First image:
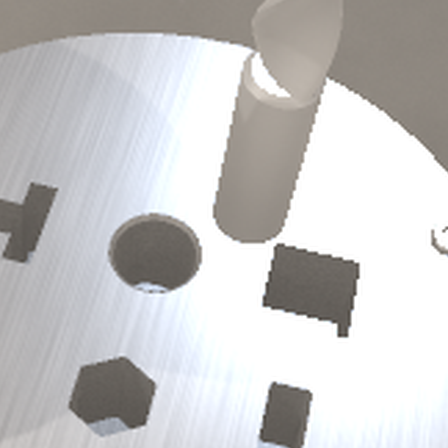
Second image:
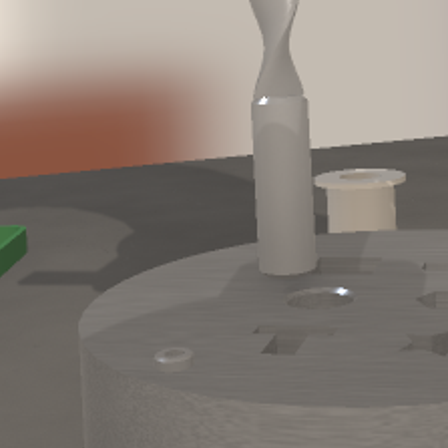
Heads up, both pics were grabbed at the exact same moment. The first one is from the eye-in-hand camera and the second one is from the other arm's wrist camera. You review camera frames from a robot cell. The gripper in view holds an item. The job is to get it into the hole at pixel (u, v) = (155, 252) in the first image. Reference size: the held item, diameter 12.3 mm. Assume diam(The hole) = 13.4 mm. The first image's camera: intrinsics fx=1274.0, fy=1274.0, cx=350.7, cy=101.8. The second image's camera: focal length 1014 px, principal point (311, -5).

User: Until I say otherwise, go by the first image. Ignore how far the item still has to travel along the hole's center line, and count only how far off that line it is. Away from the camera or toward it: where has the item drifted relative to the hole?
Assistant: Away from it
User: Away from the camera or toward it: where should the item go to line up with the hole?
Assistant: Toward it
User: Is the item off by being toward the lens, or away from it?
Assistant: Away from the lens, 9 mm.
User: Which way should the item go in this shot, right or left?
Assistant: It should go left.
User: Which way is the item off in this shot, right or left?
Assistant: It's off to the right.
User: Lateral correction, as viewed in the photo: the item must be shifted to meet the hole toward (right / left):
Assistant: Left
